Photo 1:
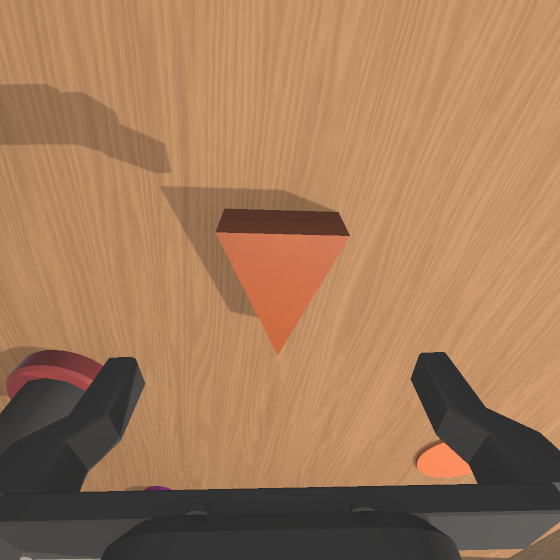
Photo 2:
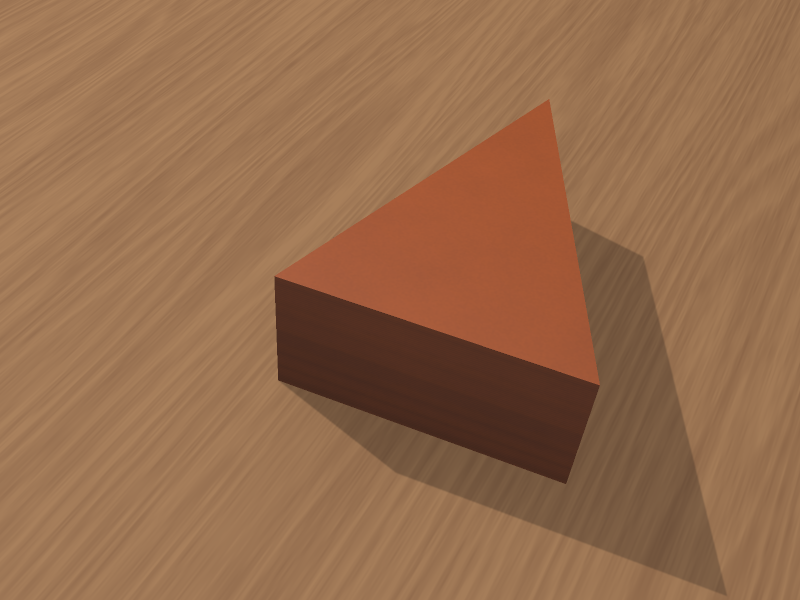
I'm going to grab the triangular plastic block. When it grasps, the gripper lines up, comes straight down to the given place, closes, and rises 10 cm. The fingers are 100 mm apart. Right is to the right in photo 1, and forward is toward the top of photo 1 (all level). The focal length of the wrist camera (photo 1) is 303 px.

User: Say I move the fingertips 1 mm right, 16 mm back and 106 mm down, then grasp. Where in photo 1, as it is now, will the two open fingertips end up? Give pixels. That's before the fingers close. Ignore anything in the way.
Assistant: (204, 262) and (350, 260)

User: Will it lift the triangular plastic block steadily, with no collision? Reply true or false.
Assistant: true

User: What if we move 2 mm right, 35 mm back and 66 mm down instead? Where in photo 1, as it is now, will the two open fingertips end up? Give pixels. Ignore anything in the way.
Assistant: (199, 322) and (362, 320)

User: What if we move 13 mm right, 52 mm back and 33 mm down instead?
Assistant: (210, 386) and (391, 383)
